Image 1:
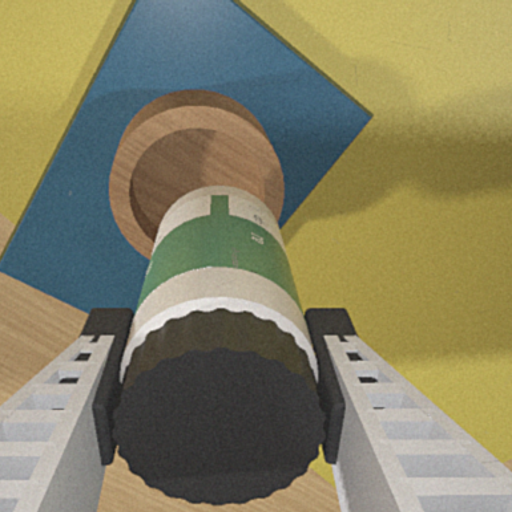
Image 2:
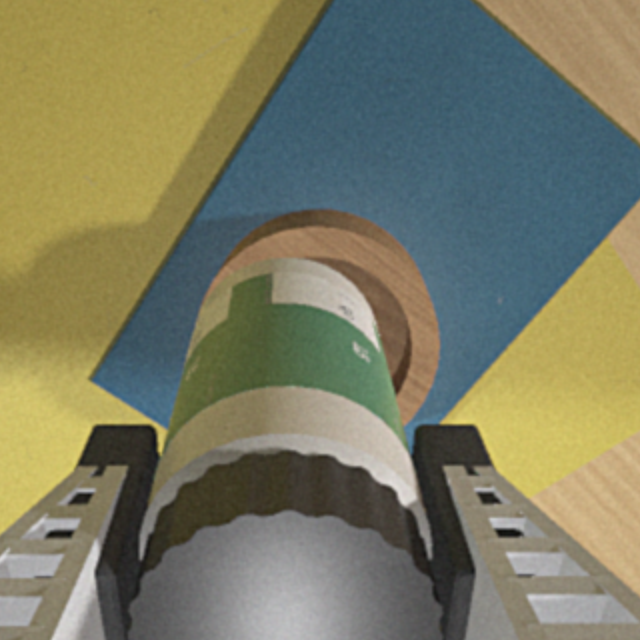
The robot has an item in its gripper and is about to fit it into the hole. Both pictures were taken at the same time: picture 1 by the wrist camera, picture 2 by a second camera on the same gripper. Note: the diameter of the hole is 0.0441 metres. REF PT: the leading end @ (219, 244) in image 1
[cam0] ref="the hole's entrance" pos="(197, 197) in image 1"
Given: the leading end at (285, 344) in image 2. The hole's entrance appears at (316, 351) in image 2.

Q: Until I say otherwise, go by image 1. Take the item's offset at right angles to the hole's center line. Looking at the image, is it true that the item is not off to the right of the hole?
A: No

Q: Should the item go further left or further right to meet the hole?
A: left

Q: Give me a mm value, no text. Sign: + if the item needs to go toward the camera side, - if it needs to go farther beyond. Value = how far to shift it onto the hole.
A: 8.4

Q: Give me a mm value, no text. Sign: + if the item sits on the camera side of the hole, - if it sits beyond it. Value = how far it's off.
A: -8.4

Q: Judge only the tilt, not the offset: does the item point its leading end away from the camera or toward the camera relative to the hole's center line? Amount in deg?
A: away, 4.9°

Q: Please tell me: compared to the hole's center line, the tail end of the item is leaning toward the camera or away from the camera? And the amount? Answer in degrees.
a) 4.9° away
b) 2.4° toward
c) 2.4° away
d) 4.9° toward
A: d

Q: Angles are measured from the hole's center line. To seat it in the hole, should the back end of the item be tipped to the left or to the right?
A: right

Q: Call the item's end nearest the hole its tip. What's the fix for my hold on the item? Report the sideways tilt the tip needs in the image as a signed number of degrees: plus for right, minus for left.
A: -3.1°
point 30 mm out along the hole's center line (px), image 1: (200, 239)
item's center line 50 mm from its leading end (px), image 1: (219, 331)
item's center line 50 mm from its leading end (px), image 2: (286, 479)
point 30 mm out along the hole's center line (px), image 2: (312, 403)
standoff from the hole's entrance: 17.8 mm
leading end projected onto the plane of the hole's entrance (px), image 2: (290, 318)
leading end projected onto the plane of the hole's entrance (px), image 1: (216, 220)

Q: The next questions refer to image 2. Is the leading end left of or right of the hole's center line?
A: left

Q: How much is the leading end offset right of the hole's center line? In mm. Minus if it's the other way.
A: -6.8
